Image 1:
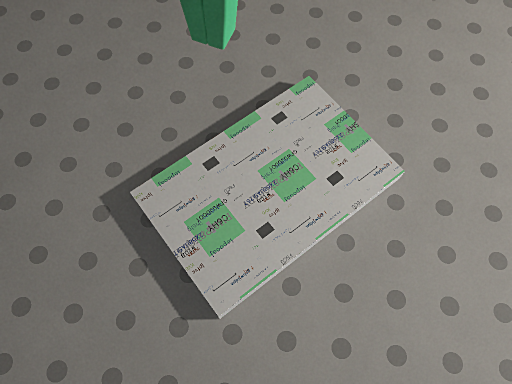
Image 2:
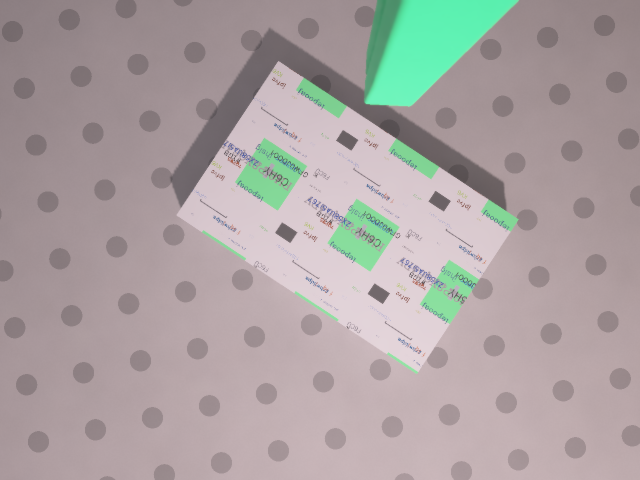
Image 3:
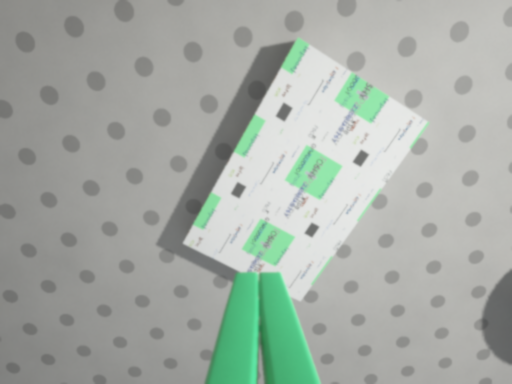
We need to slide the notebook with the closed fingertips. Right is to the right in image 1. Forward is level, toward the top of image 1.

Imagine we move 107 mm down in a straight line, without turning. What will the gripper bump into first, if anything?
Nothing
